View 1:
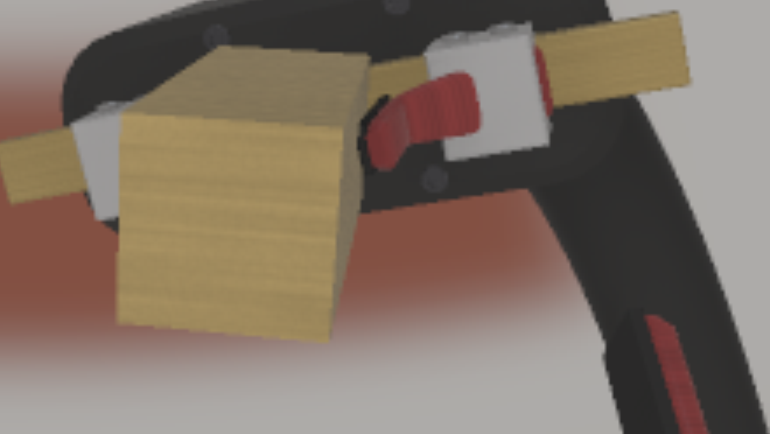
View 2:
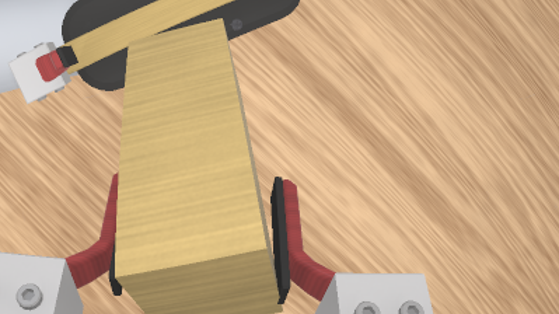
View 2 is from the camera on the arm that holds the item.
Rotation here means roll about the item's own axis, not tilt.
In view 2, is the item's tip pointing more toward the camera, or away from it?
Away
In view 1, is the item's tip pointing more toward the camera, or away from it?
Toward
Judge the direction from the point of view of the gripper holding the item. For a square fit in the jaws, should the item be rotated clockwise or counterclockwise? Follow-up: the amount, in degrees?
16° clockwise
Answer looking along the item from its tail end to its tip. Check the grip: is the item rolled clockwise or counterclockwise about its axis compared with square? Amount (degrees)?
16° counterclockwise
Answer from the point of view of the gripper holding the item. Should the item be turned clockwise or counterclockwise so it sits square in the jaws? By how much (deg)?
16° clockwise
